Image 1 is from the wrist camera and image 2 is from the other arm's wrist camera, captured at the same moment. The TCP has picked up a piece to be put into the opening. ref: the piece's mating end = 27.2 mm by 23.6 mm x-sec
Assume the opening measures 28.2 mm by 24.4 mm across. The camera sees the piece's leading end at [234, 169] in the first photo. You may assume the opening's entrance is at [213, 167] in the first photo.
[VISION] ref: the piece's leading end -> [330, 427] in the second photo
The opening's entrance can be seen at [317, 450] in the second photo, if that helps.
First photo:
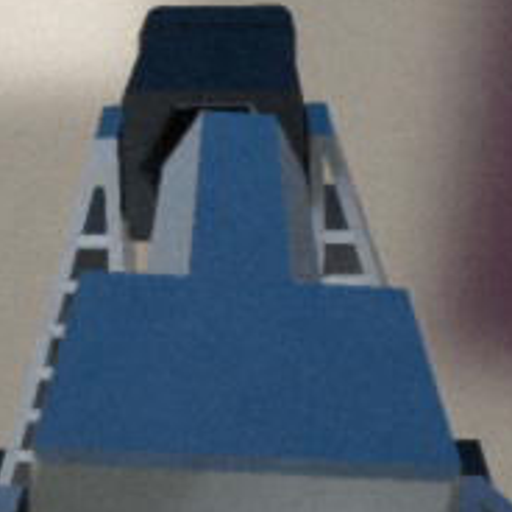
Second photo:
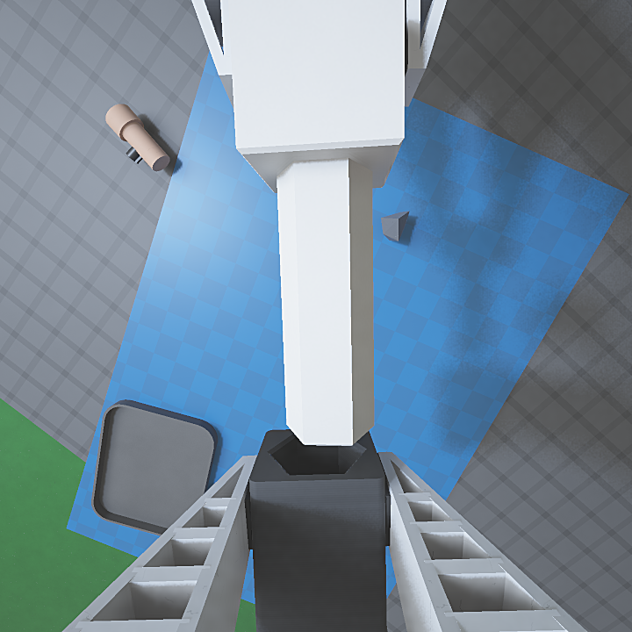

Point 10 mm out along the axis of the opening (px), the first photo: [212, 185]
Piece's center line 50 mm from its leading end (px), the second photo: [326, 264]
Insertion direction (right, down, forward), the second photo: [0.03, 1.00, 0.07]
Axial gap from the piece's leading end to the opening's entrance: 6.4 mm
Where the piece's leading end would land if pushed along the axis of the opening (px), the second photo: [330, 447]
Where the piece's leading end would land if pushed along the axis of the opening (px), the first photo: [234, 157]
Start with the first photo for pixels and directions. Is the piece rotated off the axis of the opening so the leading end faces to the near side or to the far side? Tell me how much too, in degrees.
Near side, 2°
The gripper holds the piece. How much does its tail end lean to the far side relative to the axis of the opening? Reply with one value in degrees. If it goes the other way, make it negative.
2
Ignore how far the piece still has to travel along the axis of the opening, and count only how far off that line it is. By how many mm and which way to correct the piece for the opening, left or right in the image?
4.1 mm left
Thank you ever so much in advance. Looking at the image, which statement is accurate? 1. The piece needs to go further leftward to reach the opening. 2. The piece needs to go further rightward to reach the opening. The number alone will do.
1
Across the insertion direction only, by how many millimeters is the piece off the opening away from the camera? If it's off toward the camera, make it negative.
-2.1 mm
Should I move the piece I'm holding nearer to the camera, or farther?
I should move it farther.
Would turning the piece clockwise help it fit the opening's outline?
No.
